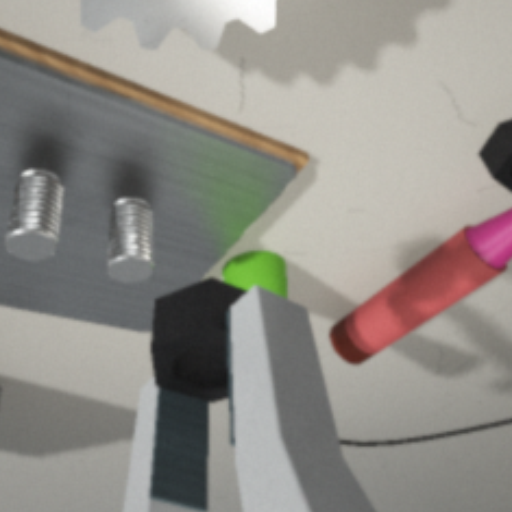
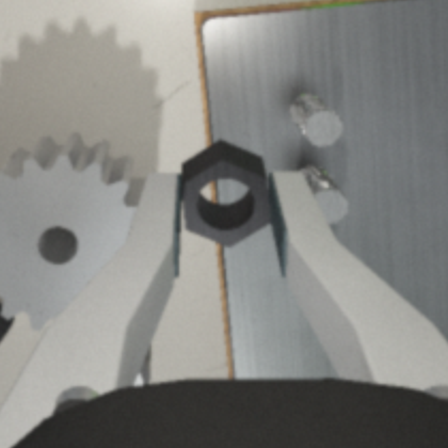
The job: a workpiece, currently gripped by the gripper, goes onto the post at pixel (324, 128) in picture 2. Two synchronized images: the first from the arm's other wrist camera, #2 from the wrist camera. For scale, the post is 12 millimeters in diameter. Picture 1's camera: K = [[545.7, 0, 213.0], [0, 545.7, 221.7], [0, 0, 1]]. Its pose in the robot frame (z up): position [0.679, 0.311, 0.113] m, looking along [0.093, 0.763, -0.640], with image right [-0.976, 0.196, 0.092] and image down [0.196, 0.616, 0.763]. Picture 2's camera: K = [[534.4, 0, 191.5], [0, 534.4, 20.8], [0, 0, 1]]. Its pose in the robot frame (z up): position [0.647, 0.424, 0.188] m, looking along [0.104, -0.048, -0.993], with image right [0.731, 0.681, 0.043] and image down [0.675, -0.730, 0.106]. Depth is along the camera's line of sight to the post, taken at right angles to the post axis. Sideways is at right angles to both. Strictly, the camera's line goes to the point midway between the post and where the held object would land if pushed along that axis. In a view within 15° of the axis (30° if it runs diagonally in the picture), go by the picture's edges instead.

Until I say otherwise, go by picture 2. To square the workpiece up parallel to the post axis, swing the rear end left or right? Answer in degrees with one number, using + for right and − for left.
7

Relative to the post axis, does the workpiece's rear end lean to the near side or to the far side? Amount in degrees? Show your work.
Leading end at (223, 180)
10 mm back along its center line: (225, 204)
If it were straight, that would be at (228, 198)
The difference has a component of 4.3 px to the far side
At about 4.31 px/mm, that's 4.3 / 4.31 = 1.0 mm
Its rear end leans asin(1.0 / 10) = 6° that way, so its leading end points to the near side
=> 6 degrees to the far side

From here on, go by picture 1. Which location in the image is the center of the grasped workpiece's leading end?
(212, 317)

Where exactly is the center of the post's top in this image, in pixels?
(130, 270)

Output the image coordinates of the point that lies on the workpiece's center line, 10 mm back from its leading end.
(212, 367)

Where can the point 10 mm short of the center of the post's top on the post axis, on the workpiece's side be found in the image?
(130, 304)

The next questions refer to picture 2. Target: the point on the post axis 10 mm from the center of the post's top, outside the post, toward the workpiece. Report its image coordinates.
(334, 139)

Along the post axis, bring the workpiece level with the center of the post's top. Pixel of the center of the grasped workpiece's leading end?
(212, 137)

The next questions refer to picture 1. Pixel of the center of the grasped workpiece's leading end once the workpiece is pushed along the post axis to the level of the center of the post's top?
(198, 186)

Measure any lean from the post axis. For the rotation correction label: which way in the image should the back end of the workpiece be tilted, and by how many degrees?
Right, 5°
